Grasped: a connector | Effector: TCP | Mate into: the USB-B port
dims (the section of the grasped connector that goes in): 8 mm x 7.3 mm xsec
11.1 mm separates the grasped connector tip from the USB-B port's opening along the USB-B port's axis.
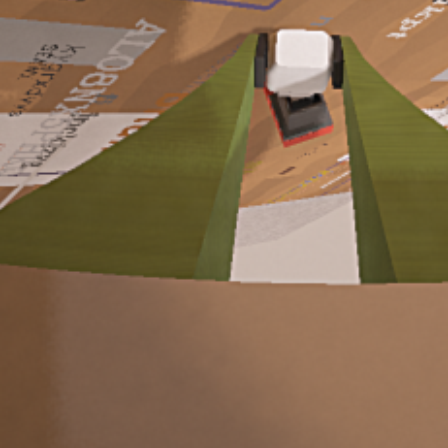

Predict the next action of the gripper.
Tilt the connector's tail end 3° to the left and 7° away from the viewer, pivoting on its tip. Turn it 21° anticlockwise, as seen from its tail end. Shift the connector 2.3 mm to the right and 1.3 mm away from the viewer. Then push it straight in.
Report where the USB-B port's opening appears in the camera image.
(301, 93)
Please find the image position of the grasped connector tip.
(293, 83)
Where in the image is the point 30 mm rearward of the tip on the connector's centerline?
(301, 51)
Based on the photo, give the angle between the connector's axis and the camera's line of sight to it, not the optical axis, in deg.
14°
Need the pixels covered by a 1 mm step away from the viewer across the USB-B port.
3.4
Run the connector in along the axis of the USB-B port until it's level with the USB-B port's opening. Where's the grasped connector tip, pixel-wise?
(293, 97)
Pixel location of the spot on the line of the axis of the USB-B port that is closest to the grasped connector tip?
(302, 78)
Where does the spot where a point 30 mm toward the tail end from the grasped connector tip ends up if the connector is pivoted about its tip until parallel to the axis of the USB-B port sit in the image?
(295, 35)
